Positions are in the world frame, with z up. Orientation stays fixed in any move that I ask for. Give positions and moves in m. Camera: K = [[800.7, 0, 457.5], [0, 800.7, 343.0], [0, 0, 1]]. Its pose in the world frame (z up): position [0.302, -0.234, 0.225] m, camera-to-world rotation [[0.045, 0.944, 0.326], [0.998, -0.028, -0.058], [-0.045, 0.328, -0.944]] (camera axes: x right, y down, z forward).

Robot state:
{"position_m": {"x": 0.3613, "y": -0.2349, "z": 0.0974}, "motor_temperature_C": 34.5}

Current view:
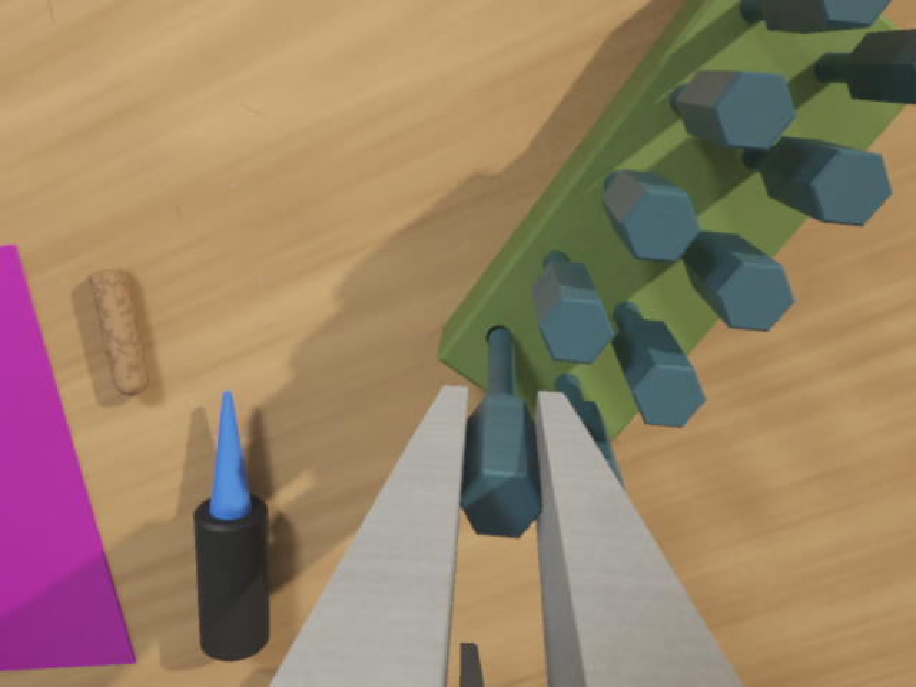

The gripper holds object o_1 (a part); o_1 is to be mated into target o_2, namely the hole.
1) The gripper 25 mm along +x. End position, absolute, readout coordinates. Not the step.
{"x": 0.3863, "y": -0.2349, "z": 0.0974}
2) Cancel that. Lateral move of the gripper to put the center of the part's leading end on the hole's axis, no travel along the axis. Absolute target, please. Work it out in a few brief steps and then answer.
Now at {"x": 0.3613, "y": -0.2349, "z": 0.0974}
Move by {"x": 0.0001, "y": -0.0005, "z": 0.0000}
x: 0.3613 + 0.0001 = 0.3614
y: -0.2349 - 0.0005 = -0.2354
z: 0.0974 + 0.0000 = 0.0974
Answer: {"x": 0.3614, "y": -0.2354, "z": 0.0974}
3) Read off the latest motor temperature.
34.5 C
